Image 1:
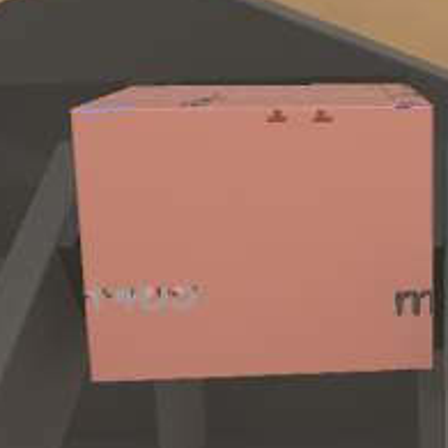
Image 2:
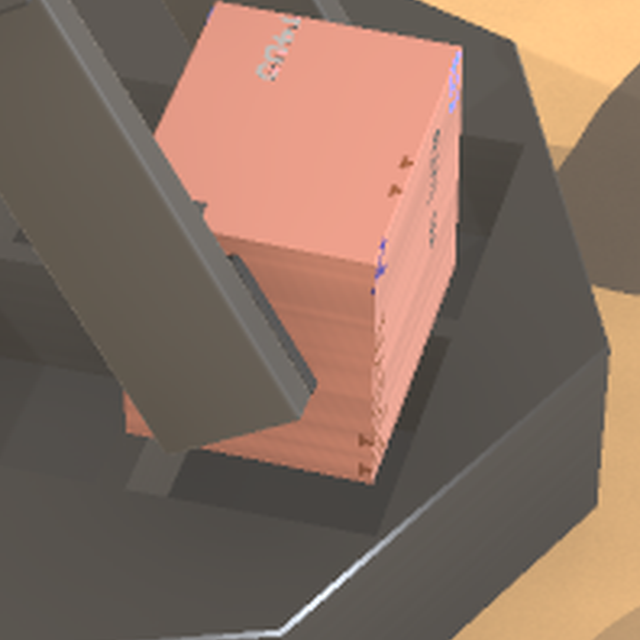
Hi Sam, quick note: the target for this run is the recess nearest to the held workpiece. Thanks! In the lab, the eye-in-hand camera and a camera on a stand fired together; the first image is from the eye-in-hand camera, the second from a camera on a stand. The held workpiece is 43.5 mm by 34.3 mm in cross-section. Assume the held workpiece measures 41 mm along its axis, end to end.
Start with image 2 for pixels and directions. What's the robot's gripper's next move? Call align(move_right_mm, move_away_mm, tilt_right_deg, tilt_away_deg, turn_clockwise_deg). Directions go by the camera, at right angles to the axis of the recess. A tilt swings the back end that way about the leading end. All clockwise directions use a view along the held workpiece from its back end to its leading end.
align(0.0, -0.2, 1, 6, -1)
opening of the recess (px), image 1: (286, 178)
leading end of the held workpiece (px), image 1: (274, 190)
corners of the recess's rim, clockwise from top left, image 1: (151, 80), (409, 74), (414, 272), (168, 278)
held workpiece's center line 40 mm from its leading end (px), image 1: (260, 244)
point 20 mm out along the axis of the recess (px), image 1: (267, 200)
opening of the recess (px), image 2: (291, 412)
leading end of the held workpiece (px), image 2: (293, 348)
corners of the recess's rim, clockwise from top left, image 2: (212, 295), (451, 338), (376, 536), (124, 489)
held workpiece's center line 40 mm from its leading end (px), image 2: (293, 131)
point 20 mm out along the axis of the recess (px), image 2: (294, 298)
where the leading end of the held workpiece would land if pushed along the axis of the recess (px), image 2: (292, 410)
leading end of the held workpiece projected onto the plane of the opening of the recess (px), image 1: (284, 178)
